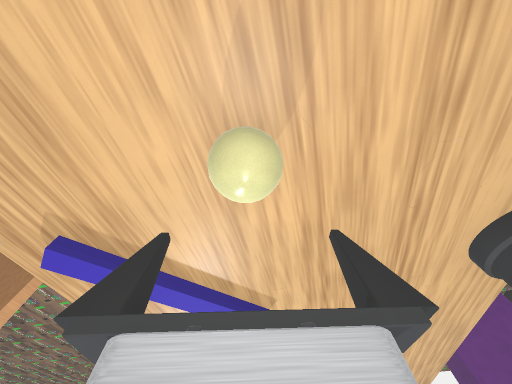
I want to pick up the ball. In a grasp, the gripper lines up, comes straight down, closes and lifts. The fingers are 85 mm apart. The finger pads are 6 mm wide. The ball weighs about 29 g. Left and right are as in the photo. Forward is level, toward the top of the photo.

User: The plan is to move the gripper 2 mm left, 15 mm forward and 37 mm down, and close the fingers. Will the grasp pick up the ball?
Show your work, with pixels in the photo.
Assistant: Open fingertips: [179, 176] and [311, 174]
Their height above the table: 20 mm
Way in: clear.
The fingers overlap it by 25 mm from their tips.
Width at the pads: 43 mm
Once gripped, the pads press on it about 20° from head-on.
Weight: about 29 g
Center of mass: [245, 165], 8 mm horizontally from the middle of where it's gripped
The pads can hold that.
Answer: Yes

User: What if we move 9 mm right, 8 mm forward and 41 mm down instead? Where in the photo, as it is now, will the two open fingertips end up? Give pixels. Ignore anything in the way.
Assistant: [200, 182] and [324, 180]

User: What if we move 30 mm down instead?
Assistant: [184, 201] and [314, 200]

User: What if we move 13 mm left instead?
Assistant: [144, 236] and [306, 233]

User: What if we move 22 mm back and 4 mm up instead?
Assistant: [176, 269] and [324, 265]
